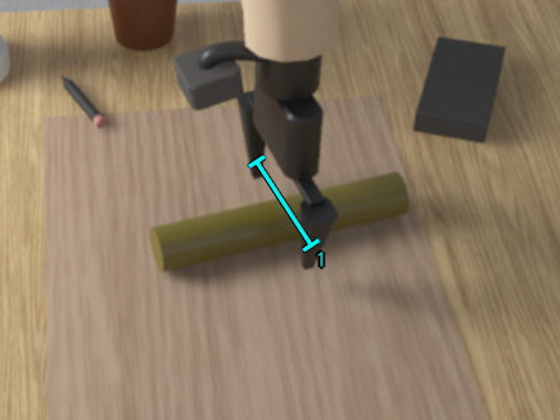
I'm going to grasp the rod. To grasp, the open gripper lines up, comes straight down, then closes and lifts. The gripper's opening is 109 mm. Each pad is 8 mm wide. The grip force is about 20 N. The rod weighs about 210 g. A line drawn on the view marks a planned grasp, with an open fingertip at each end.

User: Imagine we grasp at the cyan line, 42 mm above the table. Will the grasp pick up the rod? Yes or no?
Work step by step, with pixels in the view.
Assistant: Open fingertips: [256, 161] and [311, 245]
Way in: clear.
Between the pads: nothing. They close 5 mm short of it.
Answer: No
